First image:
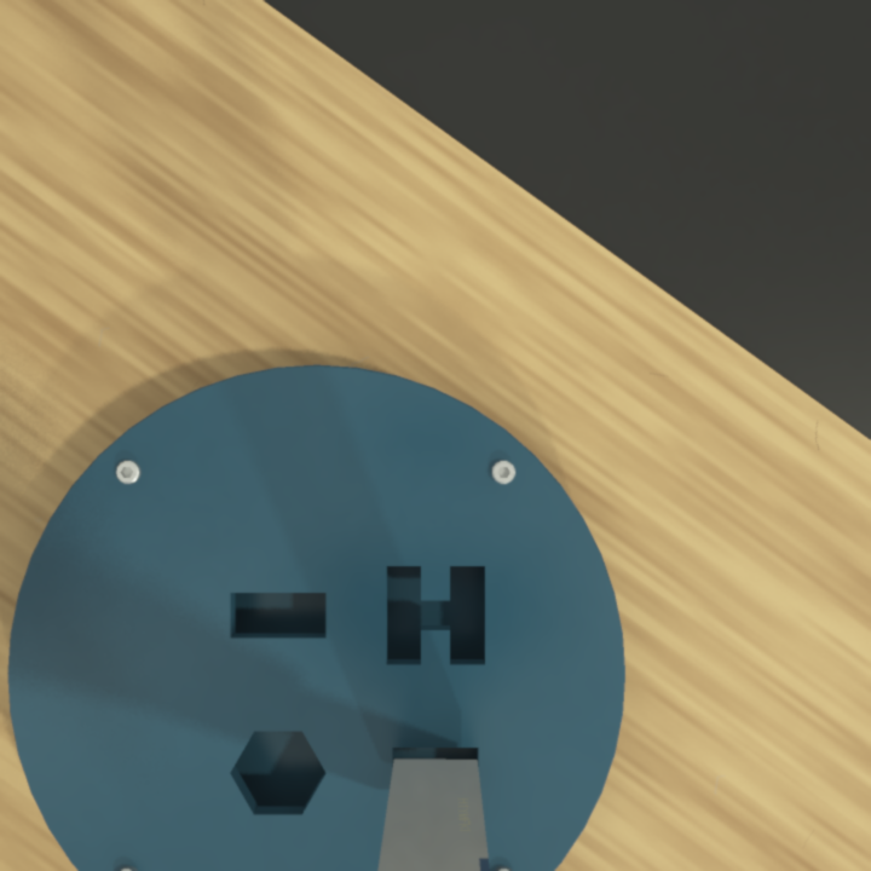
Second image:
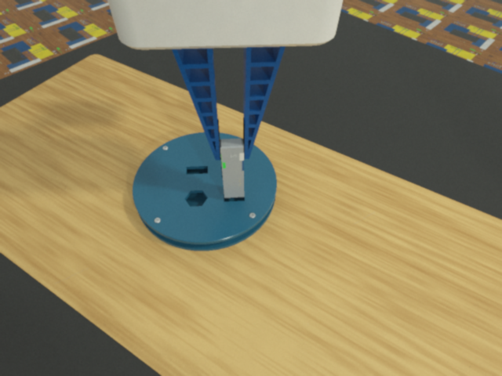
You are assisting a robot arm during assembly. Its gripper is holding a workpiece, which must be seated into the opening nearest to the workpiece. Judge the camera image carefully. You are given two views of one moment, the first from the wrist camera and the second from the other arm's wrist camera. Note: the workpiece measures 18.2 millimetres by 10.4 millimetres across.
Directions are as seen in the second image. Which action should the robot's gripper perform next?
It's lined up and straight, so push it straight in.
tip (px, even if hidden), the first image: (435, 780)
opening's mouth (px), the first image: (435, 773)
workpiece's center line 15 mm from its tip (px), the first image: (435, 818)
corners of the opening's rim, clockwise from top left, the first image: (392, 747), (478, 747), (478, 798), (392, 798)
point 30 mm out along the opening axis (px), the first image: (436, 852)
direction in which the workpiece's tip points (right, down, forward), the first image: [0.01, 0.01, 1.00]
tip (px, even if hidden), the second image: (234, 193)
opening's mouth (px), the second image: (234, 196)
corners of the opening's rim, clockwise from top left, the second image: (223, 192), (244, 191), (244, 200), (224, 201)
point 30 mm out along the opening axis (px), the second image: (233, 175)
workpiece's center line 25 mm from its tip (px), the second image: (233, 176)
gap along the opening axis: 3.9 mm
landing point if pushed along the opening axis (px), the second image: (234, 196)
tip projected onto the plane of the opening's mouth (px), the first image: (435, 772)

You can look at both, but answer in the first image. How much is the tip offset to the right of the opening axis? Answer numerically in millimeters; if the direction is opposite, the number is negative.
0.0
